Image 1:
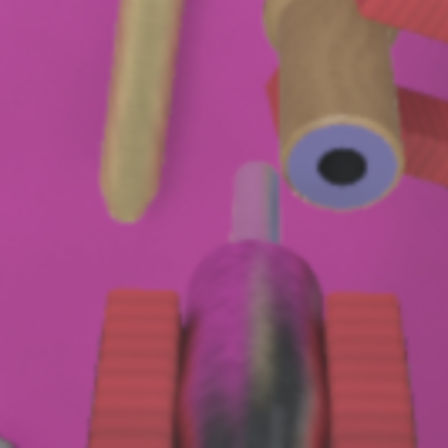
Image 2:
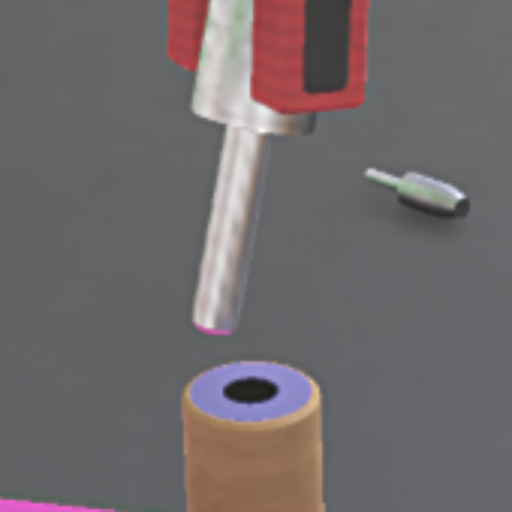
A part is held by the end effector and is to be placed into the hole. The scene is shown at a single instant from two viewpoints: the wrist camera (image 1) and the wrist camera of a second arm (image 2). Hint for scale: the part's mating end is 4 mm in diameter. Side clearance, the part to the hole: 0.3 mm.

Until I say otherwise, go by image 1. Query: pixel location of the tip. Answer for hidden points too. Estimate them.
(257, 179)
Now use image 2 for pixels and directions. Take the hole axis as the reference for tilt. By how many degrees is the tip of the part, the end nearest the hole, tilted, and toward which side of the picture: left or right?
13° to the left
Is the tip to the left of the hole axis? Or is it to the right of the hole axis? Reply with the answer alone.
Left
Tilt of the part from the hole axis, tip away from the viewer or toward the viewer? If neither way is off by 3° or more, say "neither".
Toward
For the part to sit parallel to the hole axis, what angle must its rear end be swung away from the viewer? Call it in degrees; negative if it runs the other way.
-7
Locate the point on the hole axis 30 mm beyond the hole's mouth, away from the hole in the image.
(238, 19)
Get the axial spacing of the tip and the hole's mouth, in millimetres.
2.1
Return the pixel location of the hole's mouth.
(250, 390)
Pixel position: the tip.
(213, 328)
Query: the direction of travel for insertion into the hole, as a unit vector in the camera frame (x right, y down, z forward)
[0.04, 0.98, 0.17]
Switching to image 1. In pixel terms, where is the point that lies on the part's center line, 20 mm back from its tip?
(253, 319)
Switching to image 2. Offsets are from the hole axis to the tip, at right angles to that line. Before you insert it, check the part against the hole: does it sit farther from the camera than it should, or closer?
Farther
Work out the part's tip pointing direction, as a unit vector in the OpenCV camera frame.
[-0.18, 0.98, 0.05]
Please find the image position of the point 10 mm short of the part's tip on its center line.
(234, 212)
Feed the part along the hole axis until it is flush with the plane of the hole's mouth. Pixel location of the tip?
(214, 352)
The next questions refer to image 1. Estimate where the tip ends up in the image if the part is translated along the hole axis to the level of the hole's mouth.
(257, 161)
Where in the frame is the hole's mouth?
(342, 166)
